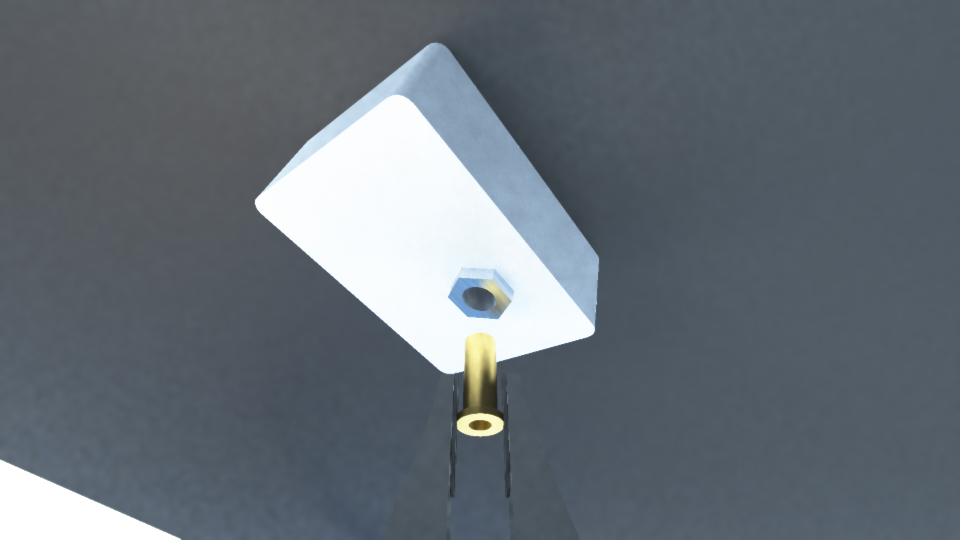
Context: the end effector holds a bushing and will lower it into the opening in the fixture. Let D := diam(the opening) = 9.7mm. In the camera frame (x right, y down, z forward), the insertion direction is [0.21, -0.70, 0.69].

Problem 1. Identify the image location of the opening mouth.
(479, 299)

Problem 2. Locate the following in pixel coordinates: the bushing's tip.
(480, 342)

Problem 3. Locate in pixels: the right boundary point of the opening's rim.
(495, 303)

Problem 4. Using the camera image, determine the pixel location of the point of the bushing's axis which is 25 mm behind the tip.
(480, 425)

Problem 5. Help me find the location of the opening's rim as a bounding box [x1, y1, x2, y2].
[462, 286, 496, 310]

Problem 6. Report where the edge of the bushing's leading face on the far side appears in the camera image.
(477, 350)

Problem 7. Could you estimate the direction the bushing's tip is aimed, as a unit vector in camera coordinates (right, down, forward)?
[0.00, -0.73, 0.69]

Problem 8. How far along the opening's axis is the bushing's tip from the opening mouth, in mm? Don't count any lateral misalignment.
7 mm

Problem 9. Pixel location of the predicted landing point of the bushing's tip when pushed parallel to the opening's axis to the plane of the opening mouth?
(485, 322)

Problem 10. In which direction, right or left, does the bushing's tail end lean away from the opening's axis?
Right

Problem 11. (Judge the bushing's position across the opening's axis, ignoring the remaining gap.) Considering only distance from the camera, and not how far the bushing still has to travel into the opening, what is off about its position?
It is too far from the camera

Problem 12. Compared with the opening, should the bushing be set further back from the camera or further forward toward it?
Further forward

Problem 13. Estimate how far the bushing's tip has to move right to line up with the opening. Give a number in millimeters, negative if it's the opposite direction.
-3
